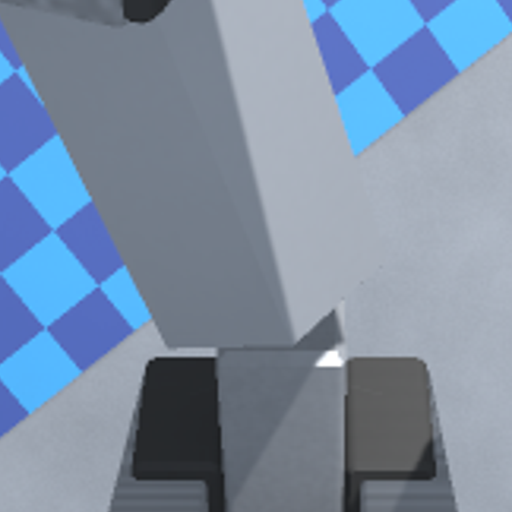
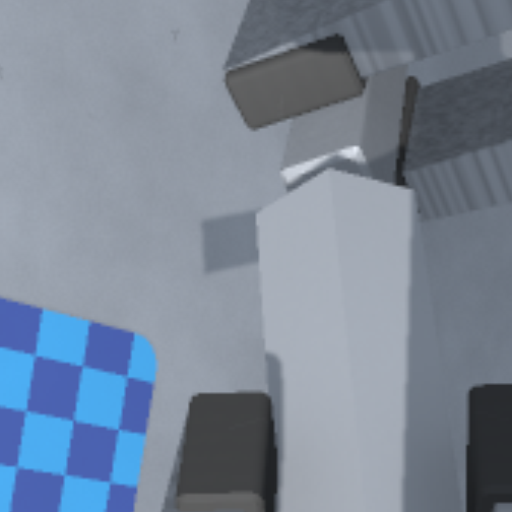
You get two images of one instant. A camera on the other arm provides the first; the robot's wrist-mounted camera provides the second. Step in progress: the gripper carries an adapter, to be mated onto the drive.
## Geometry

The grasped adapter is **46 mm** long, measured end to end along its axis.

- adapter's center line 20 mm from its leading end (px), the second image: [357, 382]
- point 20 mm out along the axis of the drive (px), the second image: [315, 308]
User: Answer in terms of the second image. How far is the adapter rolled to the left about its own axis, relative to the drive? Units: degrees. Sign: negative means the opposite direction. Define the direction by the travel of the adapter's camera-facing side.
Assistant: -16
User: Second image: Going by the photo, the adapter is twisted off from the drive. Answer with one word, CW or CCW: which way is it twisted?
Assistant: CW
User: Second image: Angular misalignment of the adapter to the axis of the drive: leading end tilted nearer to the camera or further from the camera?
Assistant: nearer
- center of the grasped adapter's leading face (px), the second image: [340, 231]
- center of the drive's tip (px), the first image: [281, 317]
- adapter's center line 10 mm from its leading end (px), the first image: [217, 155]
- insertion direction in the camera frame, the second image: [0.07, -0.71, 0.70]
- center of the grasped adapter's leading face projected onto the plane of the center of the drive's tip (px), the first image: [265, 323]
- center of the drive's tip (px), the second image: [334, 198]
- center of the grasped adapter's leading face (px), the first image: [263, 267]
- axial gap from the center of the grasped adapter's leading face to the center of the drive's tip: 5.0 mm
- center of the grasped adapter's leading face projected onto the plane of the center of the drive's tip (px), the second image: [345, 206]
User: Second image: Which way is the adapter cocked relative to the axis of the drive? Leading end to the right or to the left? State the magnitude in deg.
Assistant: left, 12°
